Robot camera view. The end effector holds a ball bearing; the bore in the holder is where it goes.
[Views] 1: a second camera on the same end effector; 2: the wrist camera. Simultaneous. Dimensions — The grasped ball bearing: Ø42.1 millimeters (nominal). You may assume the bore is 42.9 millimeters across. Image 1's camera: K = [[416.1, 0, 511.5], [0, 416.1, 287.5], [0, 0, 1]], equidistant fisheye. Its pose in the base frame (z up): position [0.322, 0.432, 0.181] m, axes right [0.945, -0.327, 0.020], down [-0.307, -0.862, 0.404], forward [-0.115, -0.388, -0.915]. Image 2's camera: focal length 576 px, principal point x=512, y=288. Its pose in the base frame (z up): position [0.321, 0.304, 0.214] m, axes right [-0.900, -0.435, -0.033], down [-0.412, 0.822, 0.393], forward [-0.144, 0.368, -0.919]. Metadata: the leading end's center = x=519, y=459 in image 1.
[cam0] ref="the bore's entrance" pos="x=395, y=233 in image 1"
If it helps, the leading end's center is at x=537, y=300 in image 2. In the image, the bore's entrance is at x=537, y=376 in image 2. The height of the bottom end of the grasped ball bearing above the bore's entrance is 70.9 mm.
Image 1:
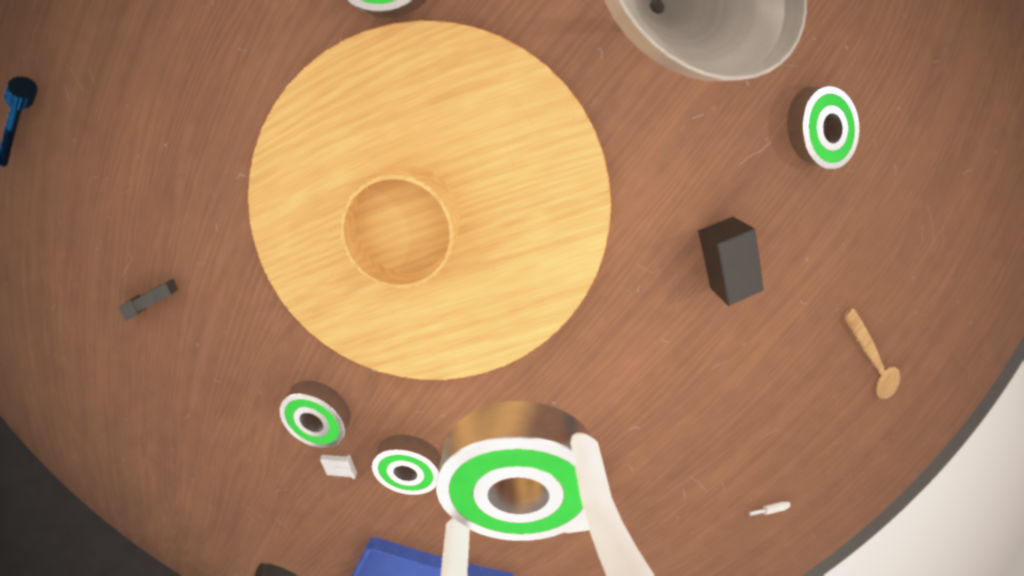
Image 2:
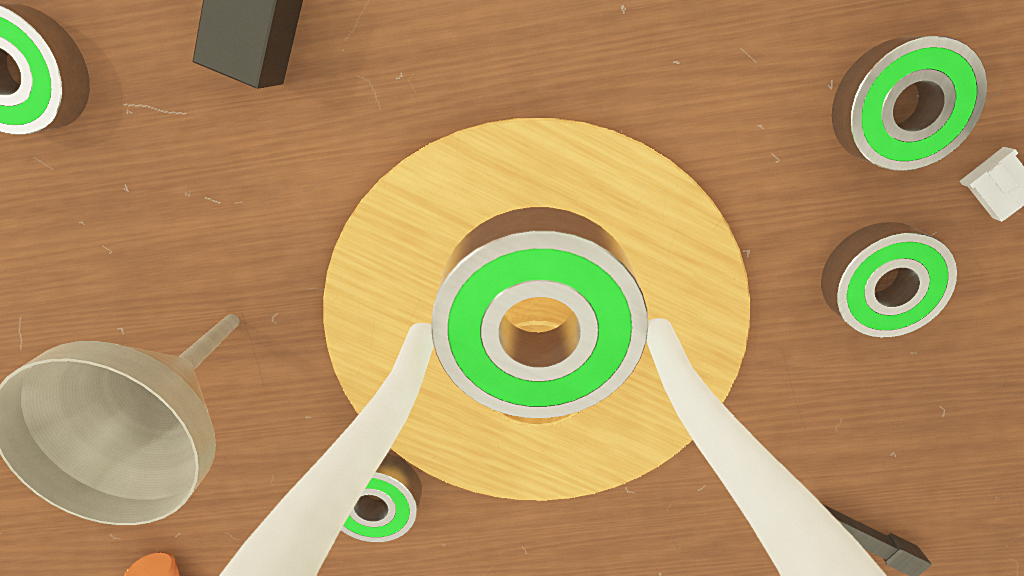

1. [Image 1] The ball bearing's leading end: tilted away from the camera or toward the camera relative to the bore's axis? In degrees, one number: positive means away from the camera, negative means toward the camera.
+1
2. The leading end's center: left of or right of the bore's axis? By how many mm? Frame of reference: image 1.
right, 56.0 mm
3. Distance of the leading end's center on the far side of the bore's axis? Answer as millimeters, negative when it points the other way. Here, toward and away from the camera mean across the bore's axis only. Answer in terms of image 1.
+29.1
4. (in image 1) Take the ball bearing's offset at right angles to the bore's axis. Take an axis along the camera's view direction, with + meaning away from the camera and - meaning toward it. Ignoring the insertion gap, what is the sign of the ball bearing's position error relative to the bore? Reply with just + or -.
+
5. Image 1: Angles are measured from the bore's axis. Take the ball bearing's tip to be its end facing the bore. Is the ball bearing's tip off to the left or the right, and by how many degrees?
The right, 4°
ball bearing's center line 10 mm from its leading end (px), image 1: x=518, y=486
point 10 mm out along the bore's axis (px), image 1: x=388, y=241
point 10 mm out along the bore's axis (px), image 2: x=537, y=391
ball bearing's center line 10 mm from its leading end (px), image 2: x=538, y=323
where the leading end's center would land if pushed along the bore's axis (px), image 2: x=535, y=211
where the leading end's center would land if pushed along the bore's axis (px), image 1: x=513, y=332
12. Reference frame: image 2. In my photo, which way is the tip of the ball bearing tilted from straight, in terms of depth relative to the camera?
Toward the camera
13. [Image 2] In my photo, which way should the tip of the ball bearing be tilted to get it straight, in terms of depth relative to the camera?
Away from the camera
